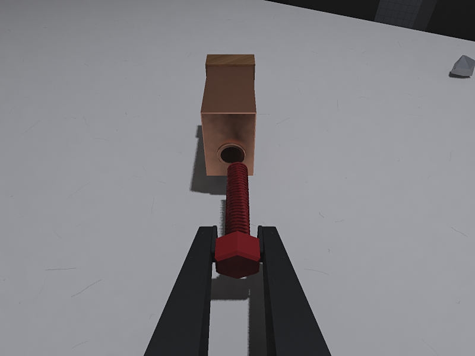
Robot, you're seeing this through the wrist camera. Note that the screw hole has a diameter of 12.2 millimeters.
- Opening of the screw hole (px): (231, 155)
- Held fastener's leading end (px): (237, 169)
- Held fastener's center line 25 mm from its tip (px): (237, 201)
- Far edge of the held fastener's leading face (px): (237, 176)
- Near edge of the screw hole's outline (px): (231, 147)
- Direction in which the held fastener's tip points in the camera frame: [0.00, -0.68, 0.74]
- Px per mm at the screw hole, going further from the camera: 1.4
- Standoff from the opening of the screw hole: 4.2 mm
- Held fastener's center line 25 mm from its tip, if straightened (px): (237, 202)
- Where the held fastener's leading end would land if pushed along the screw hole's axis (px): (237, 164)
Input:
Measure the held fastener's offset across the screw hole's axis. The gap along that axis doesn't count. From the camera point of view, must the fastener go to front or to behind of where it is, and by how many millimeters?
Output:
To front, 6.8 mm
